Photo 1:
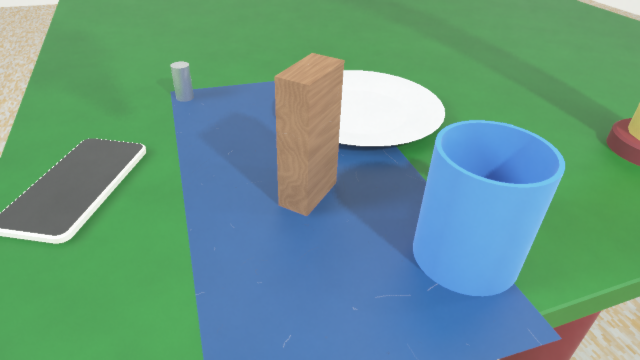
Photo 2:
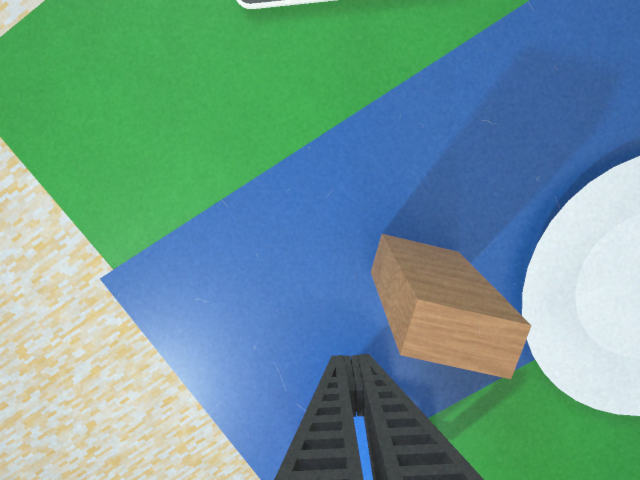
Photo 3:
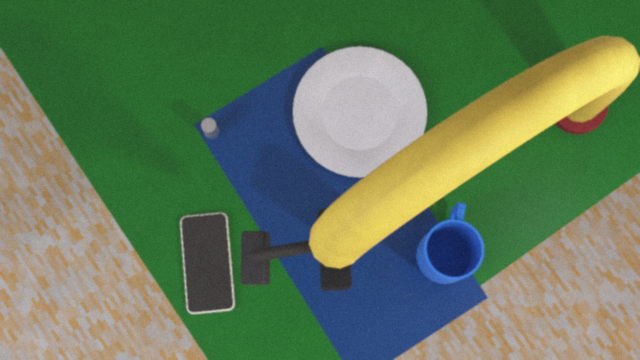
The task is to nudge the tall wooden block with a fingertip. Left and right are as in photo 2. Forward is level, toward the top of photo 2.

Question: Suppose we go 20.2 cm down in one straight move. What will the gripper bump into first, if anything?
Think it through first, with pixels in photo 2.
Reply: Path of the gripper's tip: (350, 367) to (328, 225)
Height above the table: 20.1 cm to -0.1 cm
After 15.7 cm, the body of the gripper hits the tall wooden block at (419, 300).
Answer: The tall wooden block
